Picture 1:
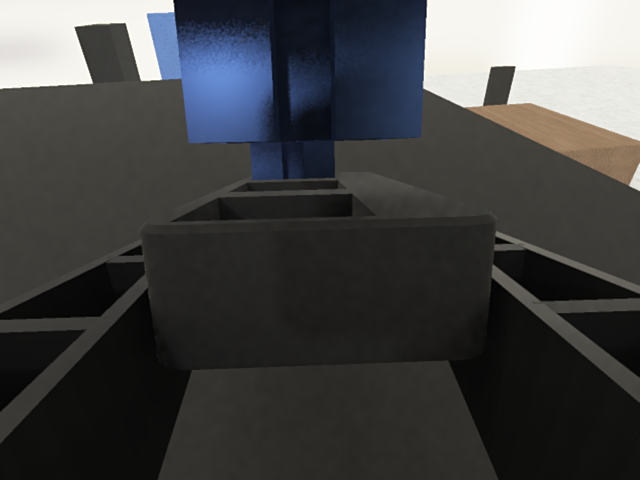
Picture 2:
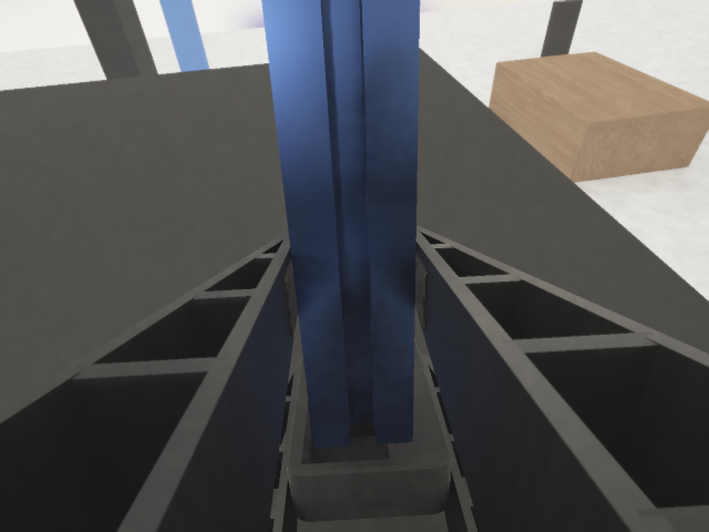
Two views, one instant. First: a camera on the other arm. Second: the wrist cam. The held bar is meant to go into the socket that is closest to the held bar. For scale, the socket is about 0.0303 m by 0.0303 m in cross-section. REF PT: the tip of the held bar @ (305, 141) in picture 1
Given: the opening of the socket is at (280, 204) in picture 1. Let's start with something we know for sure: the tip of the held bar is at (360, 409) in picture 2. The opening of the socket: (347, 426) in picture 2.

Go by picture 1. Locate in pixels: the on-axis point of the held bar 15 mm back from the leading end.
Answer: (302, 42)

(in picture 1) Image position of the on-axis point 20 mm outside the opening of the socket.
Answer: (275, 89)

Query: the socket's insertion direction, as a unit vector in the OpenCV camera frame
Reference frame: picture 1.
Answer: [0.03, 0.97, 0.24]

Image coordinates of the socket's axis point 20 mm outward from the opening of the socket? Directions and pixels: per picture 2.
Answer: (344, 380)

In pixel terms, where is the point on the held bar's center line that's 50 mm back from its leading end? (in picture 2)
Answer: (353, 274)

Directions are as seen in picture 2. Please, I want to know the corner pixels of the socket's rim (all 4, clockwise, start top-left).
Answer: (307, 400), (385, 395), (395, 458), (301, 464)

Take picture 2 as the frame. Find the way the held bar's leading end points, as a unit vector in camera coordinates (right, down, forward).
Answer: [0.05, 0.91, 0.41]

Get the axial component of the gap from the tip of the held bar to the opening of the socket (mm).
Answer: 11.2 mm

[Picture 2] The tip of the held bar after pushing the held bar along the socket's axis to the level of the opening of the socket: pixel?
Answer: (362, 435)

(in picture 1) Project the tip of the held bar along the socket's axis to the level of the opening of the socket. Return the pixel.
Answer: (308, 207)

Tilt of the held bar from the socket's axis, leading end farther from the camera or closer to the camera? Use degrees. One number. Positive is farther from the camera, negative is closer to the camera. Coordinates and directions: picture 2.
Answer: +1

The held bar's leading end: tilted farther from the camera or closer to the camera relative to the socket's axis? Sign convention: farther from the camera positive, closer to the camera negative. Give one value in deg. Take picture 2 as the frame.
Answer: +1

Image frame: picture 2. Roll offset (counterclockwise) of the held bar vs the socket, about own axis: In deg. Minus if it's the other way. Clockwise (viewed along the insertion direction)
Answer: 0

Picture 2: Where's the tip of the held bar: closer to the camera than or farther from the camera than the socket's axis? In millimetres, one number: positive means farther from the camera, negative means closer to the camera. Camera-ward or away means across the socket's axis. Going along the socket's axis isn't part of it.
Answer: -4.4

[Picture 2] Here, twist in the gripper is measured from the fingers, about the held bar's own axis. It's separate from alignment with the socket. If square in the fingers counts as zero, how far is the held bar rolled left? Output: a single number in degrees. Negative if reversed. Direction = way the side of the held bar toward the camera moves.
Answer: 0

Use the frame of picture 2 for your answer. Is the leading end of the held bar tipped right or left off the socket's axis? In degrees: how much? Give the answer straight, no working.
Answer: 0°

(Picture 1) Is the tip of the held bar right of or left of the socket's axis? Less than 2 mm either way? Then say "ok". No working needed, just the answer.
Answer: right

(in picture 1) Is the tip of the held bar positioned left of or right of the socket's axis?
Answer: right
